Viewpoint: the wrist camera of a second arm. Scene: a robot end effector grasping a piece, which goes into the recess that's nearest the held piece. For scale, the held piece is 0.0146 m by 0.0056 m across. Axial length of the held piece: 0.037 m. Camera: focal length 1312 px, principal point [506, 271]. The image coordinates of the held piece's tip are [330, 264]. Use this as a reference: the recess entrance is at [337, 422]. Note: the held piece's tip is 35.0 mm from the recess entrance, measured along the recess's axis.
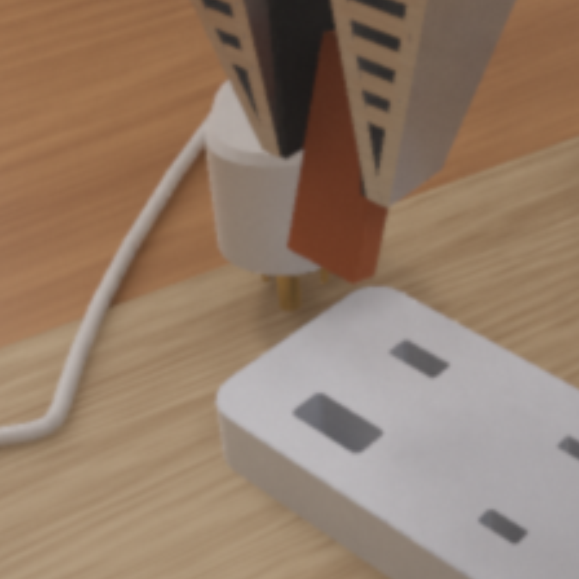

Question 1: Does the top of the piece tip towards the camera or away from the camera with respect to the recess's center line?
away
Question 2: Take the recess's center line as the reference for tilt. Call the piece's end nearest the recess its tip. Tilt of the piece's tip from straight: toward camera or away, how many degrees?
Toward, 11°
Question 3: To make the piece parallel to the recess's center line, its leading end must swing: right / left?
right
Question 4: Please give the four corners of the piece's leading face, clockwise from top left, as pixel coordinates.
[288, 250], [308, 243], [371, 277], [353, 285]
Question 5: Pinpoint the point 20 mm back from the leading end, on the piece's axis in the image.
[351, 150]
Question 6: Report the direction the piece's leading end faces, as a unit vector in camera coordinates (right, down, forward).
[-0.22, 0.88, 0.42]
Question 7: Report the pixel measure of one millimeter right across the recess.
5.7
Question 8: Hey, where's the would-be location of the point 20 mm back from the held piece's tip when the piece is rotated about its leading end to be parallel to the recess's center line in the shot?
[323, 160]
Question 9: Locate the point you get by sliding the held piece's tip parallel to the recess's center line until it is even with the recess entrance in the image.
[339, 418]
